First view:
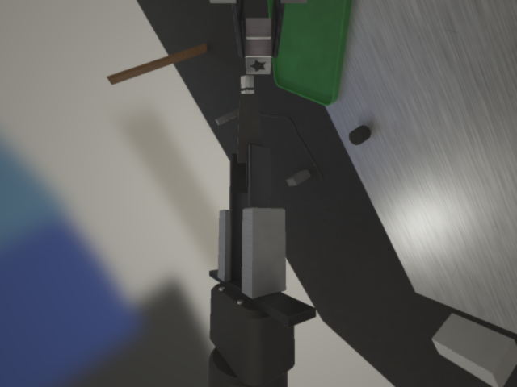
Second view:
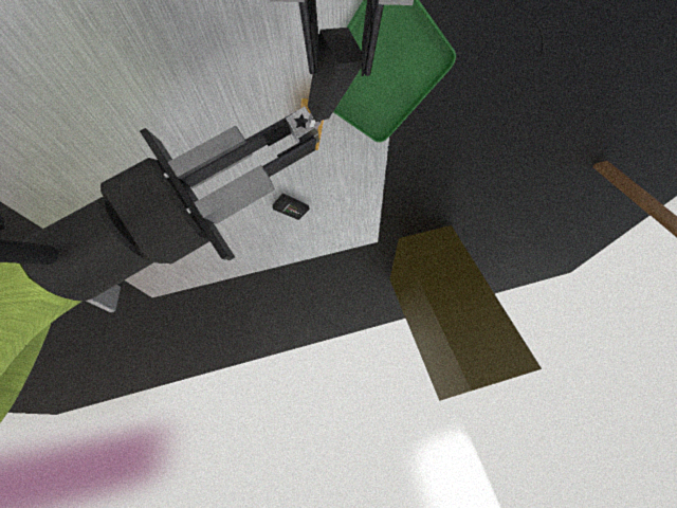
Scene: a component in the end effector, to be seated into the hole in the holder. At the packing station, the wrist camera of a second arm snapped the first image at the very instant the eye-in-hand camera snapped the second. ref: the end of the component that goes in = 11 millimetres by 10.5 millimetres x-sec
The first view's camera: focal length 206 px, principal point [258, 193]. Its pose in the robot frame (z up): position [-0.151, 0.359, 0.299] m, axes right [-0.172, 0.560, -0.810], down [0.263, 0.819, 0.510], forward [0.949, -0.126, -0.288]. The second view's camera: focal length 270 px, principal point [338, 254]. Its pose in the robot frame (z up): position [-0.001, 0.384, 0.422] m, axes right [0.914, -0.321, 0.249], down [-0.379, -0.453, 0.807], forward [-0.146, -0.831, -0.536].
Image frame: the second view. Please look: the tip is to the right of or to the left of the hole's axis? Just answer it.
right

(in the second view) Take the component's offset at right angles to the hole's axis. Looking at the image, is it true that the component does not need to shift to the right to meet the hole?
Yes

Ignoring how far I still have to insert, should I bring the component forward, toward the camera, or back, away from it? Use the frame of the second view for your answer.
I should bring it back.

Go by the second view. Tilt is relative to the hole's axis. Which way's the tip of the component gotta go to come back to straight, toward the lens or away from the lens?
Away

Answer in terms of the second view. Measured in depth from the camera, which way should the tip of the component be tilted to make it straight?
Away from the camera

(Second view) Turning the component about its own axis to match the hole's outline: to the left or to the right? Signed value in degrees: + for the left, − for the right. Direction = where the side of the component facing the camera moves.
-6

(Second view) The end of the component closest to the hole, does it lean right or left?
It leans left.

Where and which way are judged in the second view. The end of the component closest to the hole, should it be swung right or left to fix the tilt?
It should be swung right.

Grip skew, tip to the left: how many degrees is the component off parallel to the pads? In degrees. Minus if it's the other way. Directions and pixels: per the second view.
19

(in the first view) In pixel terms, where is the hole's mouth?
[258, 66]

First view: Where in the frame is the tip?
[247, 76]

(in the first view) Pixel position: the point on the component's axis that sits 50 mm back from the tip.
[249, 138]

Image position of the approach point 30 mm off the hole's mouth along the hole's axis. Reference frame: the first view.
[258, 101]

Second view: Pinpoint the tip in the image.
[313, 124]

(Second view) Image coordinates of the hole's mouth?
[301, 121]

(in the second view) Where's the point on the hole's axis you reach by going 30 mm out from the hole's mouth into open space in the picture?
[296, 102]

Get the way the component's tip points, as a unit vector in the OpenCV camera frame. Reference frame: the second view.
[-0.34, 0.24, 0.91]

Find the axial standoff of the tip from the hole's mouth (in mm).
3.7 mm

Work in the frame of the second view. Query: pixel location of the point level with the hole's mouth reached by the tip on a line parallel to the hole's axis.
[314, 126]

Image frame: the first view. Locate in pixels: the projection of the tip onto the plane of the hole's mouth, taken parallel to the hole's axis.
[247, 72]
